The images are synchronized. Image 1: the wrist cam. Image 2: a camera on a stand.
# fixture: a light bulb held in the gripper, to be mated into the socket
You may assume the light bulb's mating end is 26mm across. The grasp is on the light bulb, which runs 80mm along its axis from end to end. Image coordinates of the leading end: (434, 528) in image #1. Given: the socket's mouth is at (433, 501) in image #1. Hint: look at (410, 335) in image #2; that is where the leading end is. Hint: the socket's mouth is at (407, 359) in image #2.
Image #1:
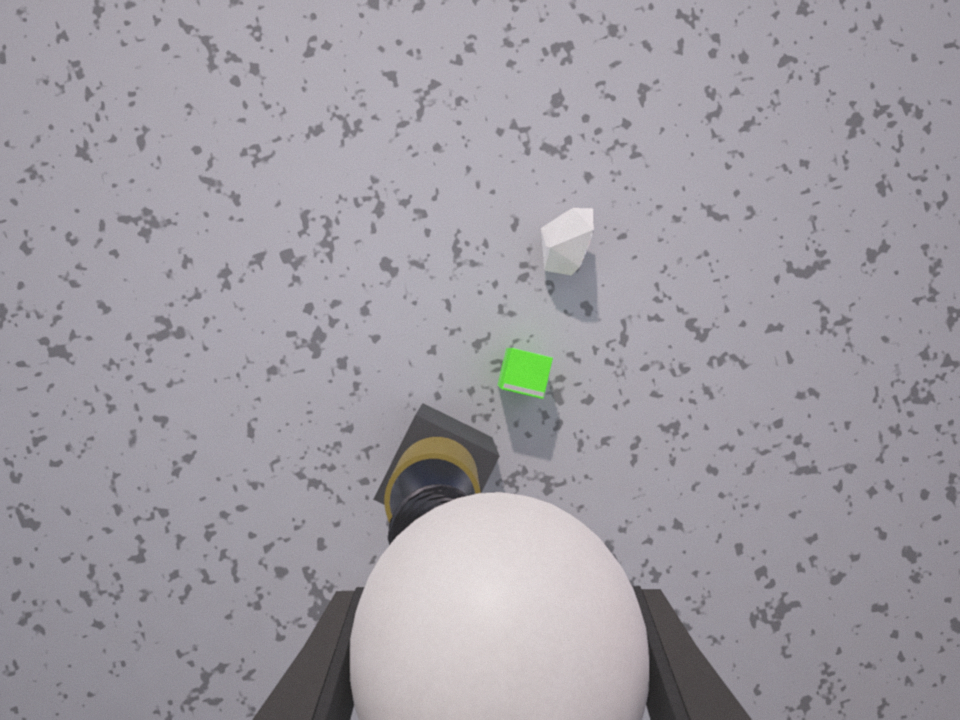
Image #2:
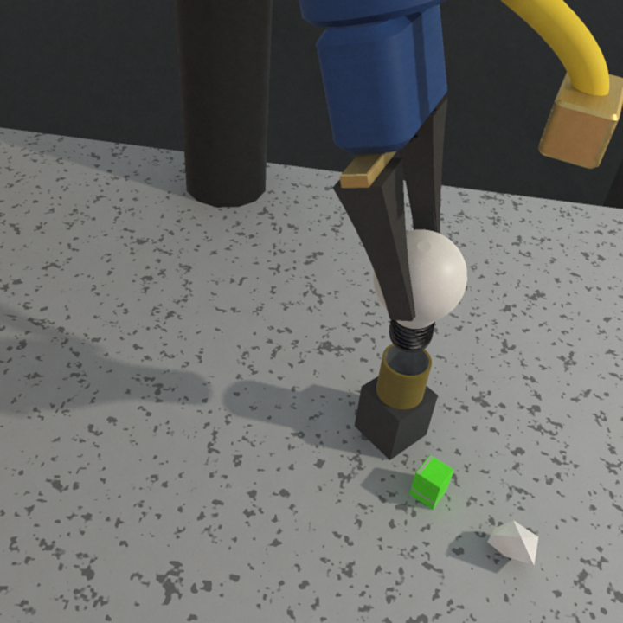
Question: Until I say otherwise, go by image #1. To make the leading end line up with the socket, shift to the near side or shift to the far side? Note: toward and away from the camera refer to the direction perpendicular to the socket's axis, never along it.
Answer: Near side
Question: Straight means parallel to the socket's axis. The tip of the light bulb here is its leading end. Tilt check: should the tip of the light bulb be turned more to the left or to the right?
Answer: right
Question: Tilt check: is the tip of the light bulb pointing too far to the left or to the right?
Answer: left
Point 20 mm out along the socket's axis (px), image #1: (429, 522)
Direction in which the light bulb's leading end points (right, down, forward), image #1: [-0.27, -0.03, 0.96]
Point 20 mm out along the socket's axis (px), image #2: (412, 336)
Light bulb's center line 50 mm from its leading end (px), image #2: (418, 283)
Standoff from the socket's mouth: 2.15 cm
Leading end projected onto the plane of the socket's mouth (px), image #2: (404, 360)
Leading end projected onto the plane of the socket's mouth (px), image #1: (437, 505)
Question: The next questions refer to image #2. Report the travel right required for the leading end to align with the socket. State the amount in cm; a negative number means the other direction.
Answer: 0.14
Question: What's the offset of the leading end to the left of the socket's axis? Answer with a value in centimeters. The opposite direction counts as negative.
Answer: 0.14
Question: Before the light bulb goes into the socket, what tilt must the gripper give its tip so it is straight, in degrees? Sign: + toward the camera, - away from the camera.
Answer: +13°
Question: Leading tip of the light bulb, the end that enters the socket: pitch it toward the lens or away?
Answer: Toward the lens
